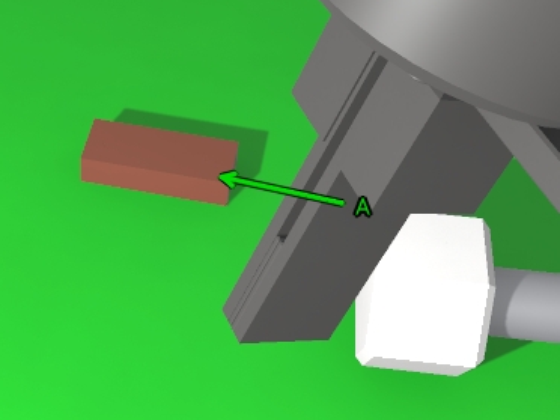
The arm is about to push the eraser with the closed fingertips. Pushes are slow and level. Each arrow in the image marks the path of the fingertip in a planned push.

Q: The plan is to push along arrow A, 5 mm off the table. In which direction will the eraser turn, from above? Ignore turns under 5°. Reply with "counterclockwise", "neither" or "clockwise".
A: neither
